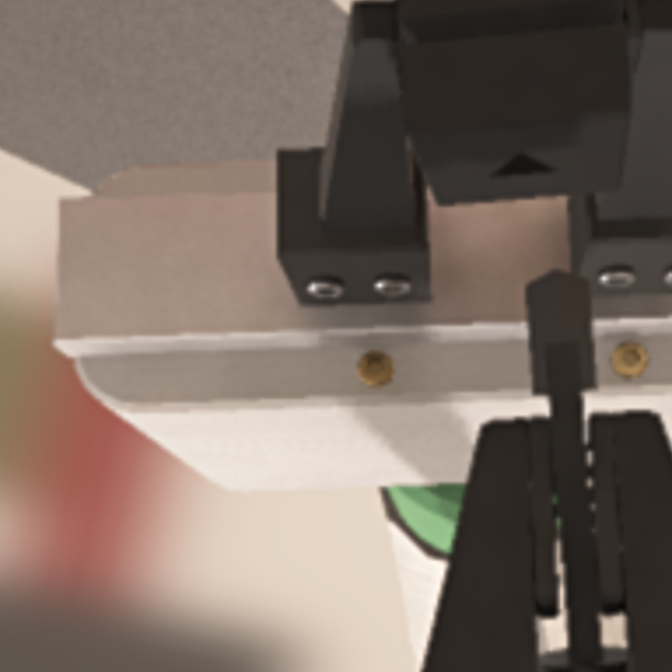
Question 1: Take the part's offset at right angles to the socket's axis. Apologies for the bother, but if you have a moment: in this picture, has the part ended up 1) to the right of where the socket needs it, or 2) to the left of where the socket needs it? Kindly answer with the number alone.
1
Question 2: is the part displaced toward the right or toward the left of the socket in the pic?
toward the right
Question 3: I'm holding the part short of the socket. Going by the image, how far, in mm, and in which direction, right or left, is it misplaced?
2 mm, right
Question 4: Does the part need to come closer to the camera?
No.
